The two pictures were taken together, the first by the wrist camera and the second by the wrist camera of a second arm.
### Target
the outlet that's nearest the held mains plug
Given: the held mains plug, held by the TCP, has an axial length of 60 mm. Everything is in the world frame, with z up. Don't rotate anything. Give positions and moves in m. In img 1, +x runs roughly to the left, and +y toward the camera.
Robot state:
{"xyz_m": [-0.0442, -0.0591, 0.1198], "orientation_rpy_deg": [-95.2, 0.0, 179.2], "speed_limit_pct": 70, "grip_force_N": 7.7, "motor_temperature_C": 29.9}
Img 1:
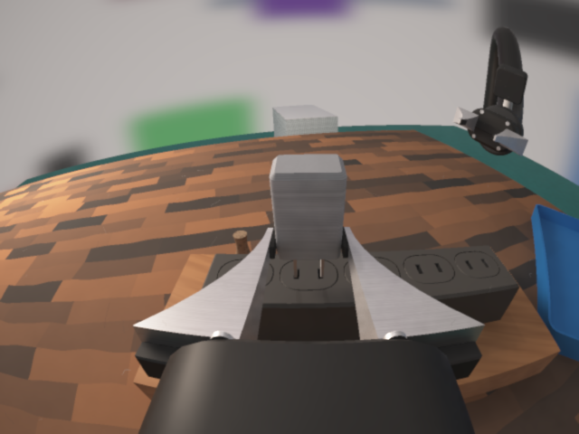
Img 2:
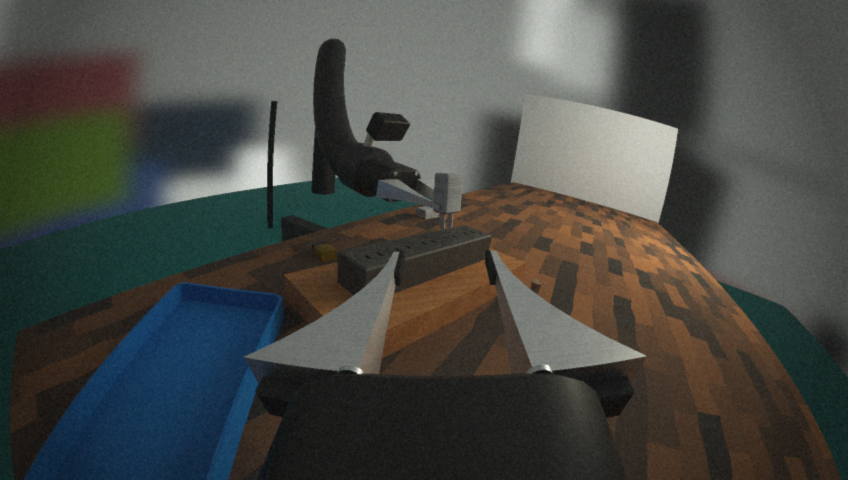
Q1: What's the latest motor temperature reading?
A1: 29.9 C
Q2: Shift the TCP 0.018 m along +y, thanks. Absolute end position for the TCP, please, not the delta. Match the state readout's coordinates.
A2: [-0.0442, -0.0411, 0.1198]
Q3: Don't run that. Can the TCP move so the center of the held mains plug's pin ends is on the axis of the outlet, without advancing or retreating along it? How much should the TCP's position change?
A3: [-0.0001, -0.0078, 0.0000]
